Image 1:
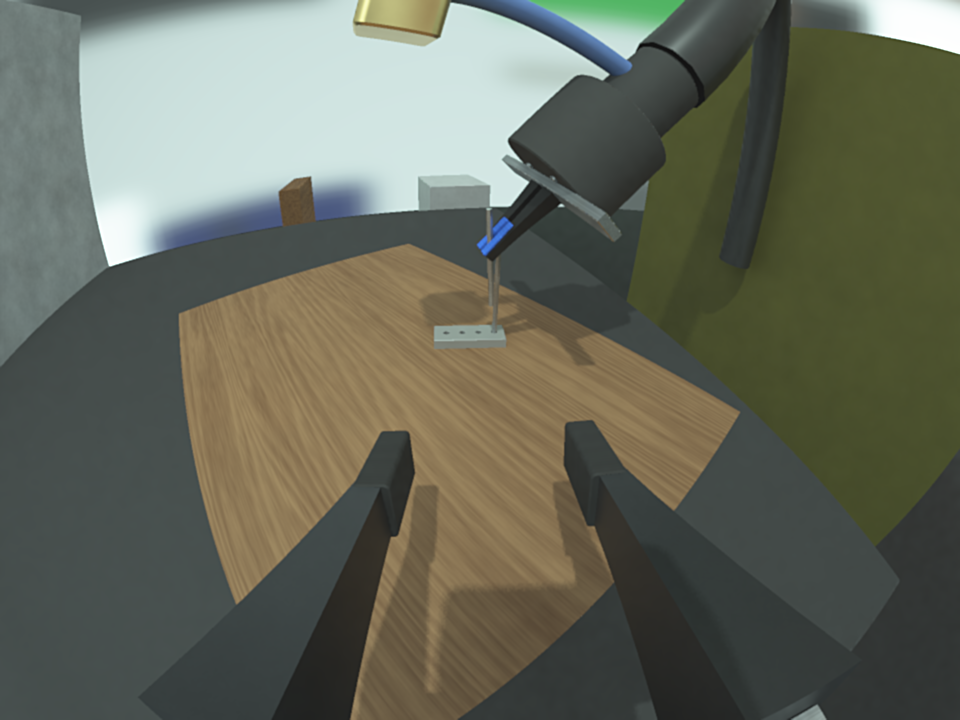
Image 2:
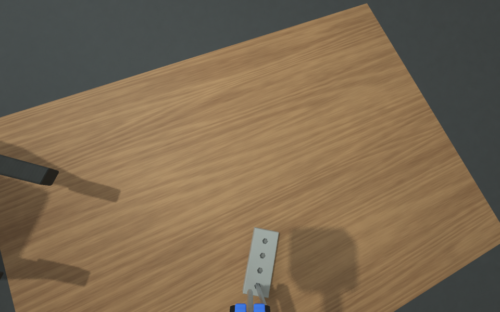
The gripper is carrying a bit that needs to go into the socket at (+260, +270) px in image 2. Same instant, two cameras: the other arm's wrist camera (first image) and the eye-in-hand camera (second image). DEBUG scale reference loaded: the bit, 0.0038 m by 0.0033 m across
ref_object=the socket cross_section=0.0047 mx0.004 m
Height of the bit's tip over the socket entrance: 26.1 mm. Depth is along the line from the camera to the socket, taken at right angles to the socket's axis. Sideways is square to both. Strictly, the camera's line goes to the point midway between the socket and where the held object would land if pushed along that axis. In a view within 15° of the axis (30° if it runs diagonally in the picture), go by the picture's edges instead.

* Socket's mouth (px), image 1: (478,332)
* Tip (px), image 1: (491,305)
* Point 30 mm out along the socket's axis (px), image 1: (479,293)
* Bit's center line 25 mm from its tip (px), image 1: (490,272)
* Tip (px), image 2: (249,291)
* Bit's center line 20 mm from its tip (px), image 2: (249,302)
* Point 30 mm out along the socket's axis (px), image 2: (266,285)
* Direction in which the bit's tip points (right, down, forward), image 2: [0.00, 0.30, 0.96]
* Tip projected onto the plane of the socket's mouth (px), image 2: (246,278)
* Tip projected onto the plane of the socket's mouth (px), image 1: (489,338)
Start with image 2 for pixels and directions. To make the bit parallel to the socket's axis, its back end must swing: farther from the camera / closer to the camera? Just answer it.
Farther
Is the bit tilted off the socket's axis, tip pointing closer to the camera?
No
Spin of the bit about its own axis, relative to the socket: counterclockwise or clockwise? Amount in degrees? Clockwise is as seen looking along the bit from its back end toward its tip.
Unclear from this view: somewhere between 6° clockwise and 44° counterclockwise. I'd look again from closer, or from another side.
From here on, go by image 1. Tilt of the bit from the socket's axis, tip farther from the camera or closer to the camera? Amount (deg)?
7° farther
